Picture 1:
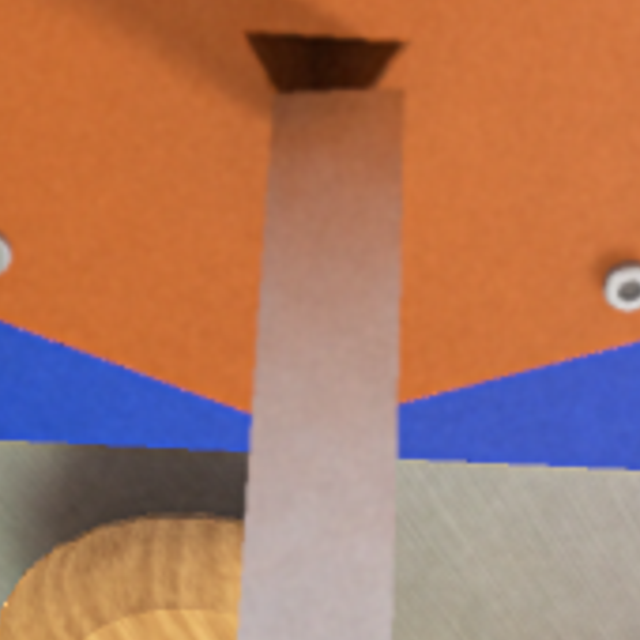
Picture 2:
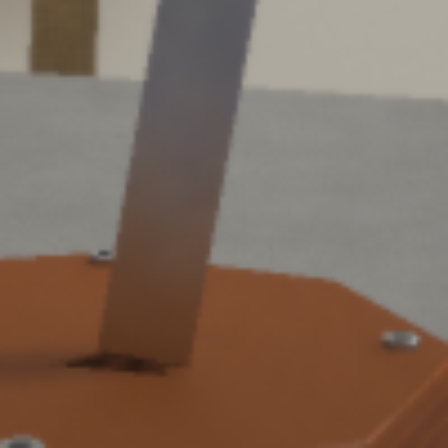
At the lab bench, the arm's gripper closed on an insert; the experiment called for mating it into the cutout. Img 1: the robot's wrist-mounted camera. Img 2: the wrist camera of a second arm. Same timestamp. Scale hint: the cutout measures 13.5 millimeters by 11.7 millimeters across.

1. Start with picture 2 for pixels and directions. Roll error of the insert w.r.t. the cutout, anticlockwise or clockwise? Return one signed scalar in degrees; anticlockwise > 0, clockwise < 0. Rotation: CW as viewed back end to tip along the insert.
+10

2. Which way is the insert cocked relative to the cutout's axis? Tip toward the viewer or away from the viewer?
Away

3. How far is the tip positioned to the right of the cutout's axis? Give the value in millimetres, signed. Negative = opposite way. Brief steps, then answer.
Tip at (147, 350), cutout at (120, 360)
Gap along the axis ≈ 1.3 mm
Pushed straight in, it lands at (146, 361)
Its miss has a component of 26.0 px to the right
Scale that way ≈ 8.56 px/mm
Offset = 26.0 / 8.56 = 3.0 mm
Final answer: +3.0
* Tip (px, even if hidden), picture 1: (342, 115)
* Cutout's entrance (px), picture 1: (320, 80)
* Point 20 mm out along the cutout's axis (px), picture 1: (323, 223)
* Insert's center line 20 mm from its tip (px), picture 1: (334, 300)
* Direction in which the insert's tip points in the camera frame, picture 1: [0.04, -0.87, 0.48]
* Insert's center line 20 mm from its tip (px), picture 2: (175, 192)
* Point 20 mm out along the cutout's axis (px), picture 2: (128, 191)
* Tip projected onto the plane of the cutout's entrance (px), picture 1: (342, 106)

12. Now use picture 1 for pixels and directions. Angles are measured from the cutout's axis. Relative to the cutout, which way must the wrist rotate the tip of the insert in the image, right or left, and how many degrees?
Left, 3 degrees

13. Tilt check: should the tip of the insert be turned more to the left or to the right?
left

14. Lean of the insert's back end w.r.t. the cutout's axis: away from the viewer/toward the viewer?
Away

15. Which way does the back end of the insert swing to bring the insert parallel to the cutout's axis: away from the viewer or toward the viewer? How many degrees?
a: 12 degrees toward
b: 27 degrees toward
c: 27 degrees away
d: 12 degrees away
a
